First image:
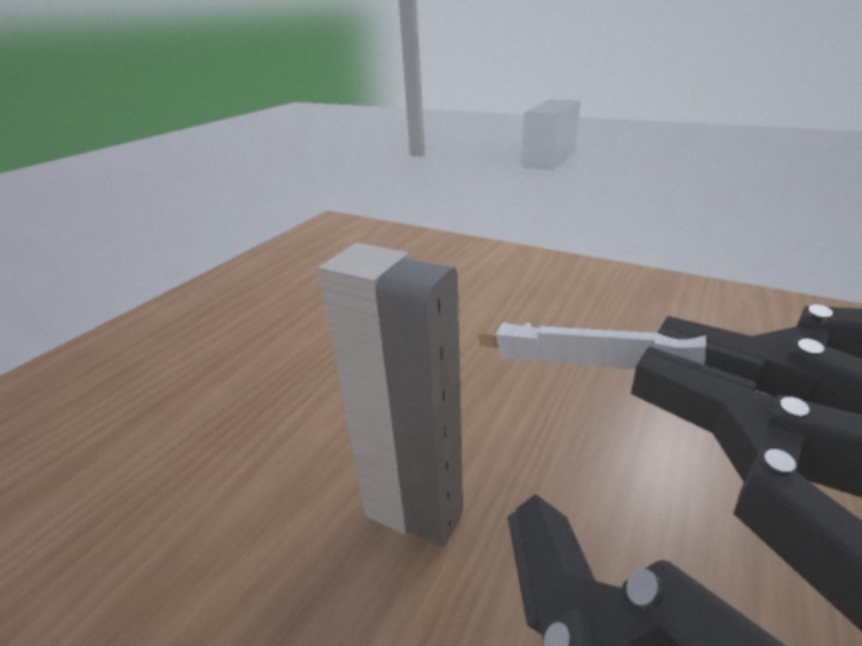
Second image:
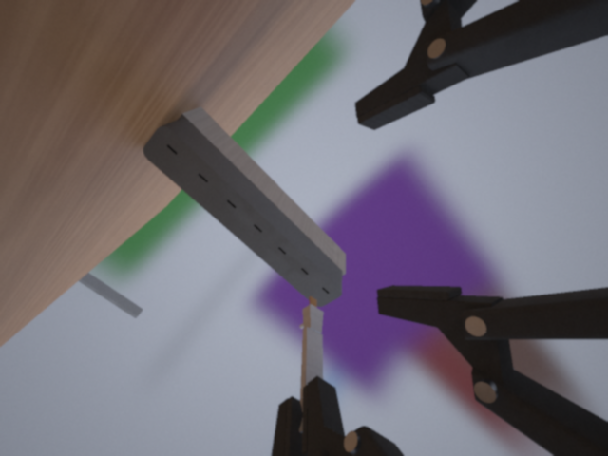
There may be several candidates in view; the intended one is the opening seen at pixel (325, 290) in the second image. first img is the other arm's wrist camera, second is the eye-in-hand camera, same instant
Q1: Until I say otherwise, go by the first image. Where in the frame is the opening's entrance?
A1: (439, 306)
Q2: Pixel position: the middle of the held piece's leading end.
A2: (479, 339)
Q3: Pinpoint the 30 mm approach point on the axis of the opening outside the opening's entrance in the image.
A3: (539, 330)
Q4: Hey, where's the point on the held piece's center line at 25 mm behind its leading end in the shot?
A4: (566, 346)
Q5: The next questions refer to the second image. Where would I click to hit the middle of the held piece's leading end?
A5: (313, 298)
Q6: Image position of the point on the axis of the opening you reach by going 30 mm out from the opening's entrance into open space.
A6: (321, 336)
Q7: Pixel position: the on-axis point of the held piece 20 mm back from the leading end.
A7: (312, 335)
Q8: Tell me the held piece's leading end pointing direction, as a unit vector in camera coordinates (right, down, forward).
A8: [0.02, -0.65, 0.76]
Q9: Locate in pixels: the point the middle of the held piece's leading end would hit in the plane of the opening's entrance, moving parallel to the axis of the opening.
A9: (315, 281)
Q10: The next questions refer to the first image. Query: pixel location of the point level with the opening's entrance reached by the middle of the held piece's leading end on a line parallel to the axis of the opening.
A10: (440, 329)
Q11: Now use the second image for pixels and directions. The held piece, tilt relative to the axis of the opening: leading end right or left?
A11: left
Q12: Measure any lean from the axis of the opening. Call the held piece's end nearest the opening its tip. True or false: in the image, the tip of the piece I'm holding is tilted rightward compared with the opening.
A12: False
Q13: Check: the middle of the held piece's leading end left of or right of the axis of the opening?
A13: left
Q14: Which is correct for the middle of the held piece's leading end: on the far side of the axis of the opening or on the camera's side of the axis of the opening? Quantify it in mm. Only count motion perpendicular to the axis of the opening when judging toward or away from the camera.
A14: 5.6 mm to the camera's side
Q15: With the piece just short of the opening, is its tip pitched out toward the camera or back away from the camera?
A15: Out toward the camera
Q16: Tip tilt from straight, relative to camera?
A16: 8.8° toward the camera.
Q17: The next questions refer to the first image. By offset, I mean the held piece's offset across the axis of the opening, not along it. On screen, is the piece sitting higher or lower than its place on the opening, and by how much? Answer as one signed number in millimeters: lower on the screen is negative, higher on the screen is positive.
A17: -6.5 mm
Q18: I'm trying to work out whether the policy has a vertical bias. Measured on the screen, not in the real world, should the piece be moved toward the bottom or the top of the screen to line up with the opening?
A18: Top
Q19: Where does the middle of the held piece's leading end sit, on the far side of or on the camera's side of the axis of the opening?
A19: far side
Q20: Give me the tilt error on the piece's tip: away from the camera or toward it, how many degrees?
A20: Away from the camera, 4.1°
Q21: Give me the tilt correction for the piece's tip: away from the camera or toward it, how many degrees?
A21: Toward the camera, 4.1°
